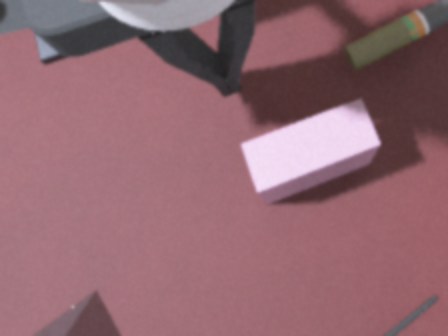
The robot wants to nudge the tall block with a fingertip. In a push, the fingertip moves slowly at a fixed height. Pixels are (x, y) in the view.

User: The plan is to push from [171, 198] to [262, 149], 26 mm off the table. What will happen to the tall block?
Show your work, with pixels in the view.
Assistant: In the view, it goes mostly right.
The center of mass is at [310, 154].
The push's line passes above the center of mass.
Pushing right, above the center of mass, turns it clockwise.
Answer: It slides, and turns clockwise by about 5° (seen from above).
